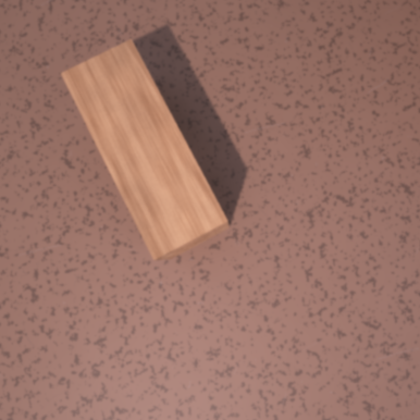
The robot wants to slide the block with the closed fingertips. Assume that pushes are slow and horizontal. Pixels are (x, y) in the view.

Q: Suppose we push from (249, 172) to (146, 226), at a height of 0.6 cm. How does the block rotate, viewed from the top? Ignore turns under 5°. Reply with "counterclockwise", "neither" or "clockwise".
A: clockwise

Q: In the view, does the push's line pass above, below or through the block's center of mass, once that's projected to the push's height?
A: Below it

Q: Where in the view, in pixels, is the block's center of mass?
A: (152, 157)

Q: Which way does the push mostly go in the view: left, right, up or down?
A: left
